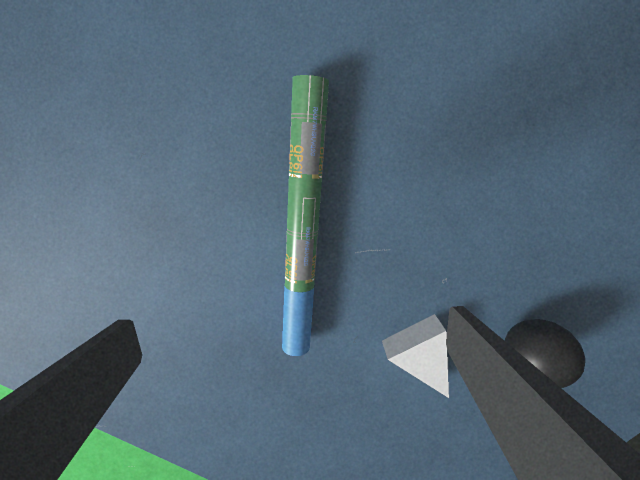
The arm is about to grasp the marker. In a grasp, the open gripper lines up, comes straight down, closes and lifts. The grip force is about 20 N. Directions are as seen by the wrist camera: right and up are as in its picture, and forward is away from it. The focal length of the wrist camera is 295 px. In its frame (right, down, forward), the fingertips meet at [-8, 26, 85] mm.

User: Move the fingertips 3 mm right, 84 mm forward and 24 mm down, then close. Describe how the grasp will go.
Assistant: It's held firmly, and lifts cleanly.

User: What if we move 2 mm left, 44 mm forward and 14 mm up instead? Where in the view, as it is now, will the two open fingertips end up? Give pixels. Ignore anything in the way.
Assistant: [195, 273] and [399, 264]

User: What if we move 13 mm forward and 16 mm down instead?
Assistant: [161, 373] and [430, 363]

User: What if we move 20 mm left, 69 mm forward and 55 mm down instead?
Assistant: [181, 399] and [351, 392]

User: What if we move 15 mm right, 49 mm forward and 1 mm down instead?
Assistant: [237, 304] and [434, 296]

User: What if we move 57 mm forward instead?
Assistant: [211, 298] and [395, 291]

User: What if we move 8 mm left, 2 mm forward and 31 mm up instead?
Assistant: [116, 232] and [418, 219]
